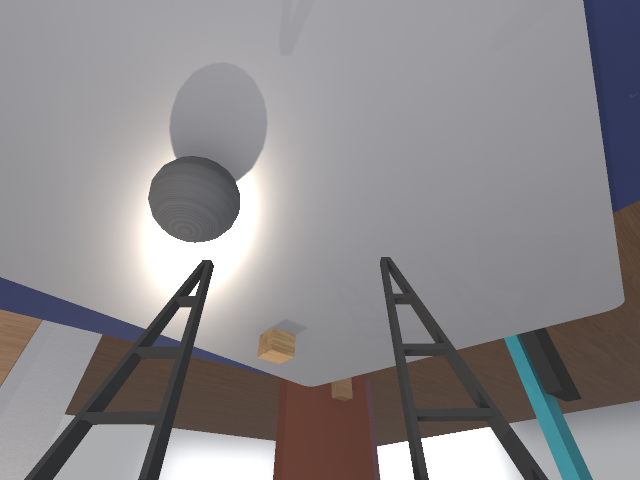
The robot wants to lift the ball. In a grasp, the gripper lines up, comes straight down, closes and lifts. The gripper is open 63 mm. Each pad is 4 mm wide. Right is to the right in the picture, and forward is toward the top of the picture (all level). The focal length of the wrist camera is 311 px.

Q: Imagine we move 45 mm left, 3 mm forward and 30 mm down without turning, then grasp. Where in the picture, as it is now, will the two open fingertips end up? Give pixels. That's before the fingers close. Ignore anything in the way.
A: [123, 202] and [268, 200]

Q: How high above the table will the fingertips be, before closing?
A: 19 mm

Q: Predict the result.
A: It's held firmly, and lifts cleanly.
